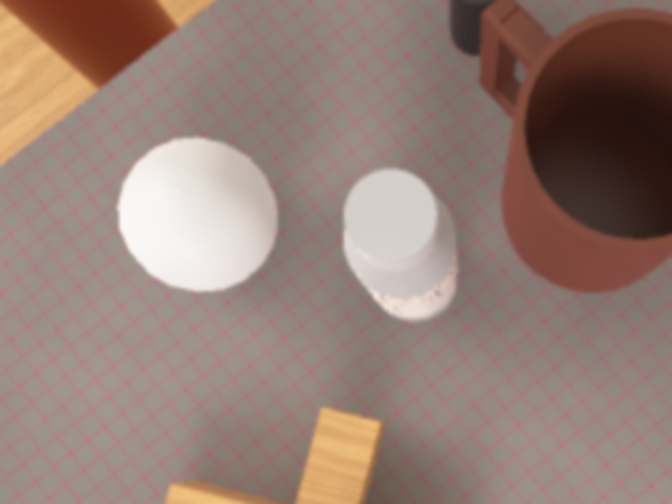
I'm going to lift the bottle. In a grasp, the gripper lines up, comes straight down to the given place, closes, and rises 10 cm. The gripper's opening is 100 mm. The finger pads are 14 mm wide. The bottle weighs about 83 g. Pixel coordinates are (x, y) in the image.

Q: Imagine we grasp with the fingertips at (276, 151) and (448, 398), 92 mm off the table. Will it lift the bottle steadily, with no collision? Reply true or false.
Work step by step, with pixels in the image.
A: Way in: clear.
The fingers overlap it by 23 mm from their tips.
They only catch its edge, so the first finger pushes it aside.
Answer: false
